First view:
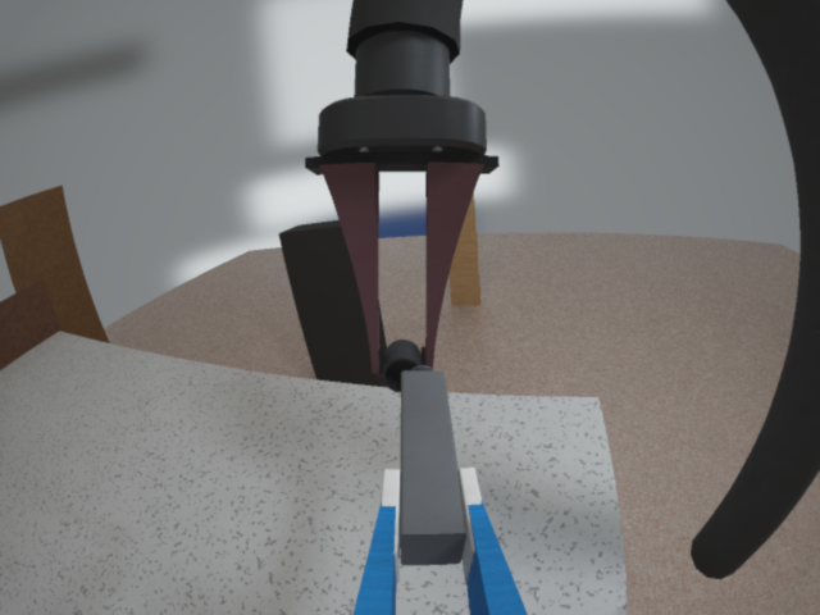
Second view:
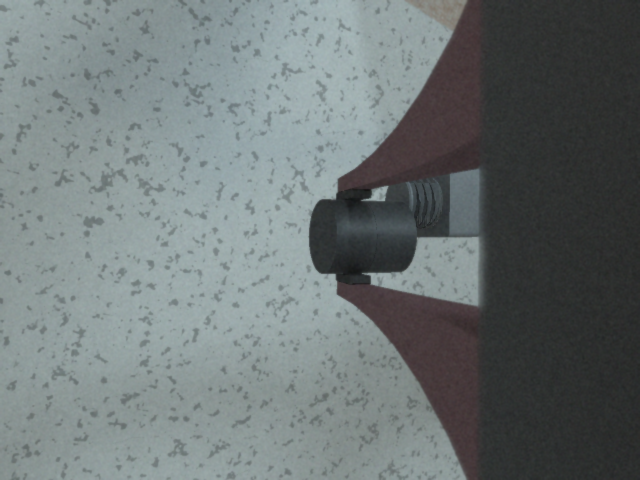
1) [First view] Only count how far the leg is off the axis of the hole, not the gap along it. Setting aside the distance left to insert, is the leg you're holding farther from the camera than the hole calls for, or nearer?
Farther
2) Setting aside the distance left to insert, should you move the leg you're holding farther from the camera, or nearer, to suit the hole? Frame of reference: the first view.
Nearer
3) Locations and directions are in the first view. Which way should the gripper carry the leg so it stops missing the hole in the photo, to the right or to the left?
It should carry it to the left.
